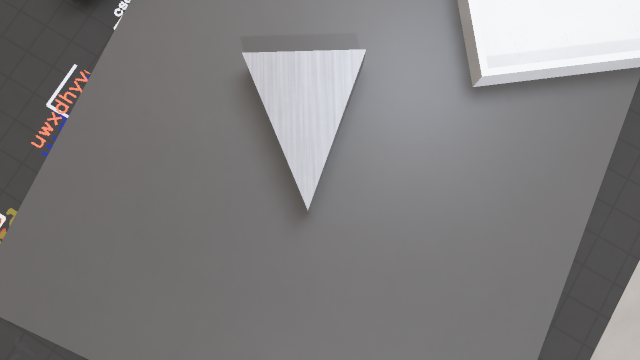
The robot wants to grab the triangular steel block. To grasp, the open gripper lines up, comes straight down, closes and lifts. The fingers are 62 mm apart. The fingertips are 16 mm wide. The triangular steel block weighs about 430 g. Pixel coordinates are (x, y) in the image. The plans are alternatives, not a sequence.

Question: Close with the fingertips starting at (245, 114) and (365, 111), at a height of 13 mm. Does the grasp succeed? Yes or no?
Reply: Yes

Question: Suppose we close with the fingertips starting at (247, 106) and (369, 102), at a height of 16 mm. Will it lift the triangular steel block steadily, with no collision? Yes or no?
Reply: Yes

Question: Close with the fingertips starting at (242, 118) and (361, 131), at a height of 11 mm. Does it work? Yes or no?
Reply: Yes
